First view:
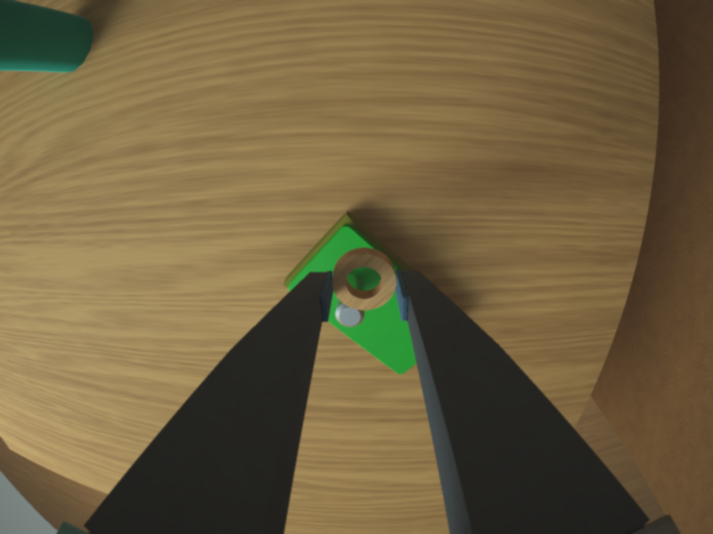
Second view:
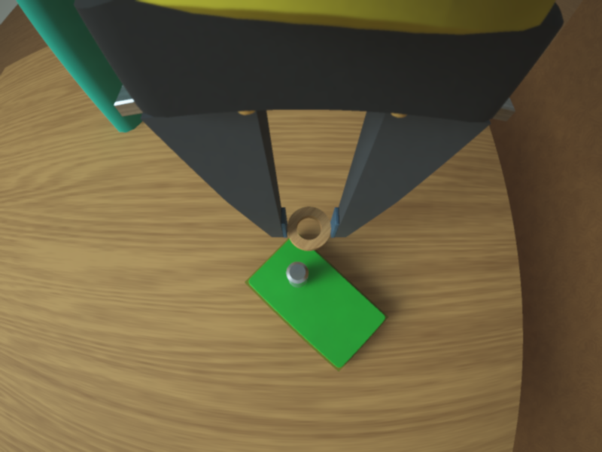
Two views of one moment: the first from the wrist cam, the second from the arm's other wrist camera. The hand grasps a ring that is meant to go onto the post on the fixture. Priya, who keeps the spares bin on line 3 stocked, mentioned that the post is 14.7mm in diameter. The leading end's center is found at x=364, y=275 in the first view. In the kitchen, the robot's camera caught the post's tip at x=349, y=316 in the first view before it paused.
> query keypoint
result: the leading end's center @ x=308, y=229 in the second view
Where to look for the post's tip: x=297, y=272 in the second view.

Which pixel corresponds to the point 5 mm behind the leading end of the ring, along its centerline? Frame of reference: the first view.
x=364, y=280
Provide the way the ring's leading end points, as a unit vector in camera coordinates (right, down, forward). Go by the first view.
[0.02, -0.44, 0.90]
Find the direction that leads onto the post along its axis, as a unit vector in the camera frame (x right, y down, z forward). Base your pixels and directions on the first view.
[0.01, -0.38, 0.93]
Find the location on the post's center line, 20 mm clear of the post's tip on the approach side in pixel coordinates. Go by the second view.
x=297, y=267
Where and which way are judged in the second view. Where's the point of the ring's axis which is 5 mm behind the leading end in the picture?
x=309, y=228
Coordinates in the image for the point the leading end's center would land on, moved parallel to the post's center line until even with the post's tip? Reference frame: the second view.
x=308, y=233
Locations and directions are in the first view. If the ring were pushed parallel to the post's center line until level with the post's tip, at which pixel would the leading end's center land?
x=364, y=267
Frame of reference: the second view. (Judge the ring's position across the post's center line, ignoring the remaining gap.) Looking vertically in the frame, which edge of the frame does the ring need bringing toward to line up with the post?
The bottom edge
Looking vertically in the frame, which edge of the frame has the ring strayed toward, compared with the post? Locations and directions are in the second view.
The top edge
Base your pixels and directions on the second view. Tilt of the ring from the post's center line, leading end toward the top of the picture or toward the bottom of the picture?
up
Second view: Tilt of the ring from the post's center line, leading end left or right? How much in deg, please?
0°
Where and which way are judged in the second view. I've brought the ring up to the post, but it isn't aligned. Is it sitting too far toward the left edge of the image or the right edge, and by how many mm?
The right edge, 7 mm
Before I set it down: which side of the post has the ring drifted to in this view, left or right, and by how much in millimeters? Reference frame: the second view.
Right, 7 millimeters
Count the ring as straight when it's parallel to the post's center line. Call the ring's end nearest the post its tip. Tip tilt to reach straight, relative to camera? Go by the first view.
4° away from the camera.
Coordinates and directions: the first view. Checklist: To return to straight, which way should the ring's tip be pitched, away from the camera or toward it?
The tip should be pitched 4° away from the camera.
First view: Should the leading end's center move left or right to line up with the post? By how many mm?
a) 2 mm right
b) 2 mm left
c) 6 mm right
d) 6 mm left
d
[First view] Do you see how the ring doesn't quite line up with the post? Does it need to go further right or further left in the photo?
It needs to go further left.
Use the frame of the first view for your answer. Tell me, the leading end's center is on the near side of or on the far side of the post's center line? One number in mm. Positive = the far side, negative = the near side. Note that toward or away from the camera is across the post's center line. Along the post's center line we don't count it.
-27
